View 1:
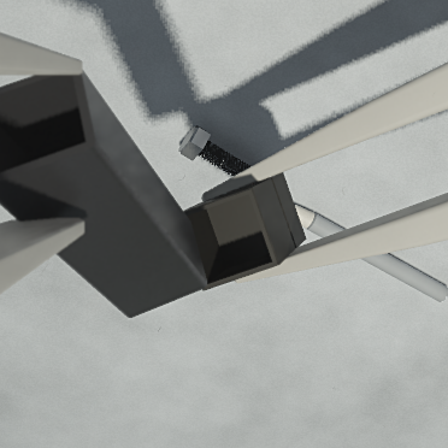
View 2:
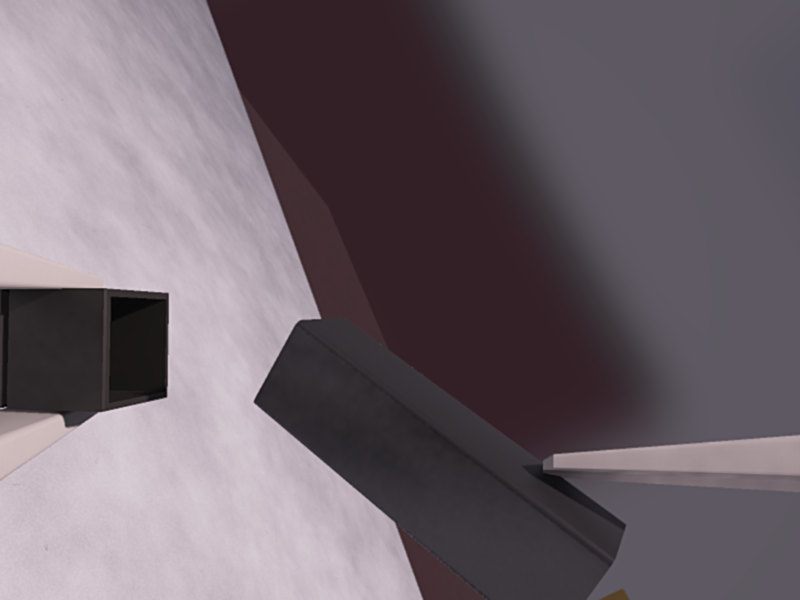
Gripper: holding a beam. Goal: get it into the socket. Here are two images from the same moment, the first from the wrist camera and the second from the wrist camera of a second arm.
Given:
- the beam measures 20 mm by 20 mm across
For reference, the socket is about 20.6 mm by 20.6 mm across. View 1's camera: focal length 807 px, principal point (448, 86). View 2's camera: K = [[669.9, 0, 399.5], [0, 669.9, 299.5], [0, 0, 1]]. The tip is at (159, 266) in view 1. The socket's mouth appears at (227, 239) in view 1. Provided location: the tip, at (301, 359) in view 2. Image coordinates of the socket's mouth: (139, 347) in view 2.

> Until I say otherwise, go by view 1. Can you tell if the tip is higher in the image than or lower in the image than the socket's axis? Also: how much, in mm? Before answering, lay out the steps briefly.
Tip at (159, 266), socket at (227, 239)
Gap along the axis ≈ 33.1 mm
Pushed straight in, it lands at (204, 239)
Its miss has a component of 0.1 px toward the top of the picture
Scale that way ≈ 3.47 px/mm
Offset = 0.1 / 3.47 = 0.0 mm
=> 0.0 mm
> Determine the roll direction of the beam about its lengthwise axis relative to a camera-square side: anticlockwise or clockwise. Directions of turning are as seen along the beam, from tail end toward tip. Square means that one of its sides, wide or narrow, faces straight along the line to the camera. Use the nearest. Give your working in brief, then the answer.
Across its tip, its midline runs from (118, 282) to (199, 251)
Square to the camera, that would run from (125, 295) to (192, 239)
So it's rolled about 23° clockwise
=> clockwise
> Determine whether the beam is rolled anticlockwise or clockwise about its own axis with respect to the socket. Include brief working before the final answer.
Across its tip, its midline runs from (118, 282) to (199, 251)
Matched to the socket, that would run from (118, 279) to (199, 254)
So it's rolled about 5° anticlockwise
=> anticlockwise
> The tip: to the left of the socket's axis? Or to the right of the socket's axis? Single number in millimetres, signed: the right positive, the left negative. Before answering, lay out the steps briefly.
Tip at (159, 266), socket at (227, 239)
Gap along the axis ≈ 33.1 mm
Pushed straight in, it lands at (204, 239)
Its miss has a component of 22.6 px to the left
Scale that way ≈ 3.44 px/mm
Offset = 22.6 / 3.44 = 6.6 mm
=> -6.6
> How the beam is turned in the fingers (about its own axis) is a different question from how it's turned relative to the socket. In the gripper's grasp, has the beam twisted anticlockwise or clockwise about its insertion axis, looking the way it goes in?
Anticlockwise
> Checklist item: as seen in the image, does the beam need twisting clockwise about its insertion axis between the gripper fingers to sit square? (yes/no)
Yes
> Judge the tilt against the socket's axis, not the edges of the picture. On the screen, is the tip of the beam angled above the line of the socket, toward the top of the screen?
No
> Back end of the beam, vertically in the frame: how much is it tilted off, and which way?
35°, up
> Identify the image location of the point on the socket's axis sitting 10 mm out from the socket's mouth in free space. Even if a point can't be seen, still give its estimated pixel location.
(216, 247)
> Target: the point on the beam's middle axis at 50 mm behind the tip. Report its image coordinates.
(74, 171)
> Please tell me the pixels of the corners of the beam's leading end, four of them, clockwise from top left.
(111, 247), (189, 217), (208, 286), (126, 320)
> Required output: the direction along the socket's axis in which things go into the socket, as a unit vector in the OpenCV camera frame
[0.04, -0.02, 1.00]
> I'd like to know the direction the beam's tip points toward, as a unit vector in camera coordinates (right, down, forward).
[0.03, 0.56, 0.83]
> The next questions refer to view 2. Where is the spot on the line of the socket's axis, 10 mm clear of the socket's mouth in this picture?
(184, 348)
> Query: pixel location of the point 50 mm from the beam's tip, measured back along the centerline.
(499, 514)
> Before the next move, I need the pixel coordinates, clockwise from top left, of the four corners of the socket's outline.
(110, 296), (166, 299), (165, 391), (108, 403)
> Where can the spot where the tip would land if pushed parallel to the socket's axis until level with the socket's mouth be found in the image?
(155, 356)
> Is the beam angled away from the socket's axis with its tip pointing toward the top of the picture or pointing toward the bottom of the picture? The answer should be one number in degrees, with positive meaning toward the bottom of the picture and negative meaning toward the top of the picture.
-33
